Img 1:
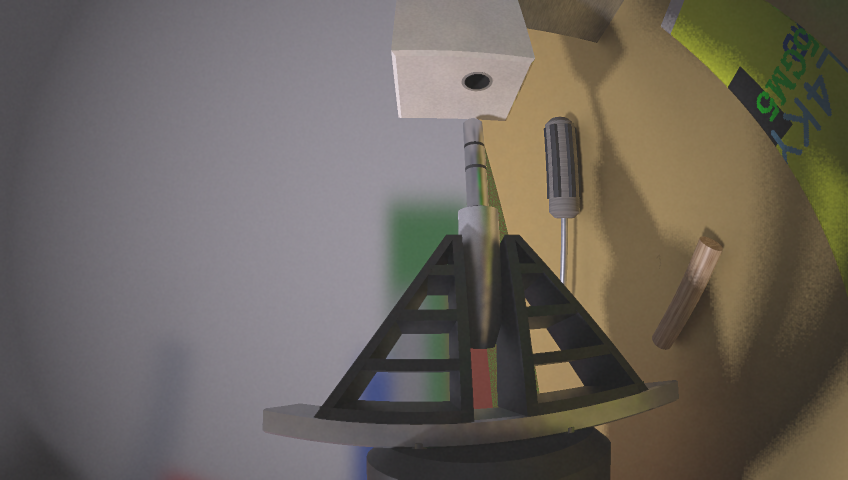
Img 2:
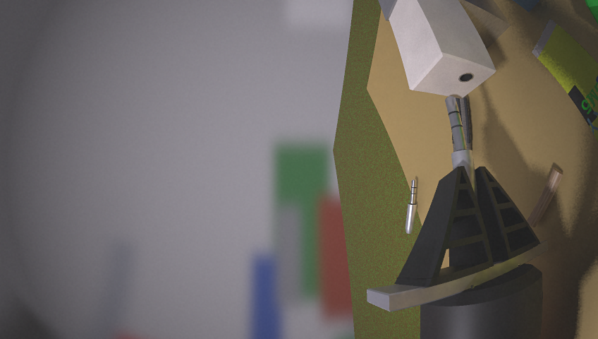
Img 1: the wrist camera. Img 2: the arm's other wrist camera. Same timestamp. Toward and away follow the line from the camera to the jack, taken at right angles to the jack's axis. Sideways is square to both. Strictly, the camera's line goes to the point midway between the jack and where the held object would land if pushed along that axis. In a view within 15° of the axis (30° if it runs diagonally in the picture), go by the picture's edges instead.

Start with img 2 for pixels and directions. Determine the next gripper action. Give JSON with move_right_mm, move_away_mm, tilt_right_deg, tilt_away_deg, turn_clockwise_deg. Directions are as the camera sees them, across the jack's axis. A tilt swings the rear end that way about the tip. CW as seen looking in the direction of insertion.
{"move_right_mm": 12.1, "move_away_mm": -12.7, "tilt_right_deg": 0, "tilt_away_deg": 0, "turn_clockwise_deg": 0}
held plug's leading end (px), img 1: (472, 121)
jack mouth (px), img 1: (477, 81)
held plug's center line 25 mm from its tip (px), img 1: (477, 195)
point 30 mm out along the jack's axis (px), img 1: (485, 181)
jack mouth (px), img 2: (466, 77)
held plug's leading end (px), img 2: (449, 98)
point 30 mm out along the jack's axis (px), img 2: (483, 137)
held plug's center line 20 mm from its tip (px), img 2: (458, 133)
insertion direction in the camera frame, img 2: [-0.01, -0.98, 0.19]
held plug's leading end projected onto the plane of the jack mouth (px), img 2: (448, 94)
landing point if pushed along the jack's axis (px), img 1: (472, 116)
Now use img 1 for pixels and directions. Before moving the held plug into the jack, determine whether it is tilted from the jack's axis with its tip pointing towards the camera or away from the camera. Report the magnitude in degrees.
0.0 deg
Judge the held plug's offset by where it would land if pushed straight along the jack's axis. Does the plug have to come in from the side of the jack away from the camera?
Yes
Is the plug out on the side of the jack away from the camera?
Yes
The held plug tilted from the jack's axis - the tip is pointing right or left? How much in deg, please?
0.0 deg
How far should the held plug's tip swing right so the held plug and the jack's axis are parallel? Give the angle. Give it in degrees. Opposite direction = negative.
0.0
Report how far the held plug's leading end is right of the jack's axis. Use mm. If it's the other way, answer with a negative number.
-2.4
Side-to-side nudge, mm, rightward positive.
2.4 mm
